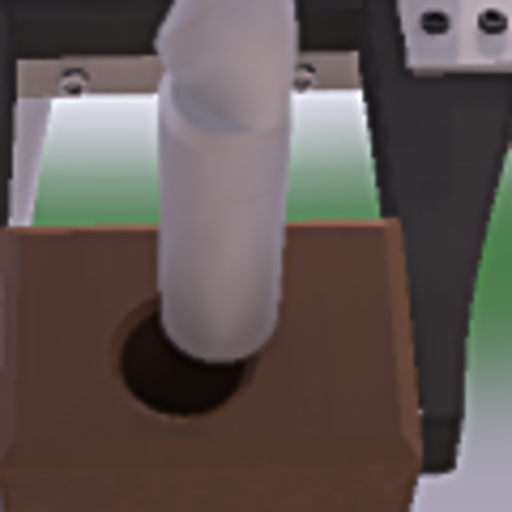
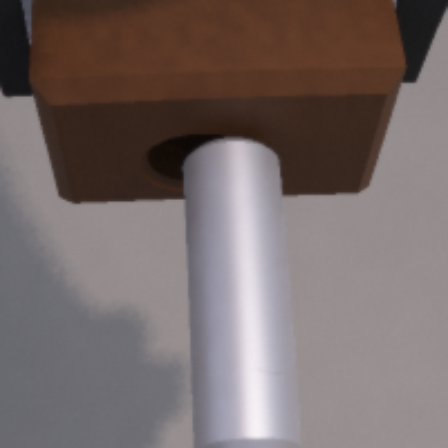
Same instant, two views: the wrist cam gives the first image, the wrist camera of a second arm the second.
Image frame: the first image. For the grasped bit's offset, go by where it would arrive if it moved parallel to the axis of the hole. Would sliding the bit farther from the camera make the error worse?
Yes
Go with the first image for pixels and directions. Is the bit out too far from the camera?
Yes
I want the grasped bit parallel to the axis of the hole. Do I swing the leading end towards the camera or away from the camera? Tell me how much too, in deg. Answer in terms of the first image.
0 deg
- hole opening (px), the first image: (183, 355)
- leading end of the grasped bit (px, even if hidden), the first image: (219, 316)
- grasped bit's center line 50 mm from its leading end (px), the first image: (226, 22)
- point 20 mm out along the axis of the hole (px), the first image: (183, 255)
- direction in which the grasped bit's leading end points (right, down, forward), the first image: [0.12, 0.52, 0.85]
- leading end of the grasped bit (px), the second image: (230, 157)
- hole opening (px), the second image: (199, 164)
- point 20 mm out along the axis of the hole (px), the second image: (206, 303)
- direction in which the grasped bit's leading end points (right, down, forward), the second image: [0.01, -0.93, 0.38]
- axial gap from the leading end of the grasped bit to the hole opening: 1.3 mm
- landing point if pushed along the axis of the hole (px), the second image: (229, 148)
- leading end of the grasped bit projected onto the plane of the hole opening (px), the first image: (219, 322)
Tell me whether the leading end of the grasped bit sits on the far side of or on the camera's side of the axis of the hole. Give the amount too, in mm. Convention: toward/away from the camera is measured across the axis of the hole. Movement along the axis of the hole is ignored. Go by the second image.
camera's side, 3.8 mm
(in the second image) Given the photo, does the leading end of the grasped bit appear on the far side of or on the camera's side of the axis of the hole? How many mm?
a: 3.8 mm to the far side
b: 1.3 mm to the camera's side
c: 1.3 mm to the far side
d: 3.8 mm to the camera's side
d
